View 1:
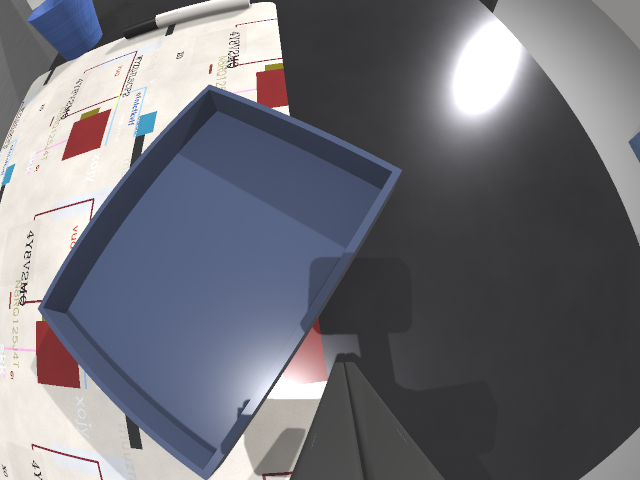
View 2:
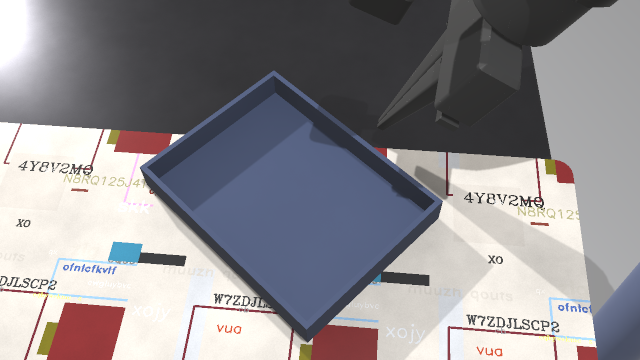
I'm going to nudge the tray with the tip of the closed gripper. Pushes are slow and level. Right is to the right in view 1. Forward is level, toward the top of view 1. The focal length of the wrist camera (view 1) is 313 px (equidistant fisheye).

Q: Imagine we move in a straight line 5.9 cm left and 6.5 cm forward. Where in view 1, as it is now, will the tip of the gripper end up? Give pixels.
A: (221, 227)

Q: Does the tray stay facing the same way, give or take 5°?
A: No.

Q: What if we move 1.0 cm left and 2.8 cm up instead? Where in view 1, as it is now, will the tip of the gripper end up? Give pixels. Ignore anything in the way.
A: (321, 371)

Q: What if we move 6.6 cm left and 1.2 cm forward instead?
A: (199, 335)

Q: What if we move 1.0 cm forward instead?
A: (343, 343)

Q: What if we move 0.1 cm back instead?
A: (343, 369)
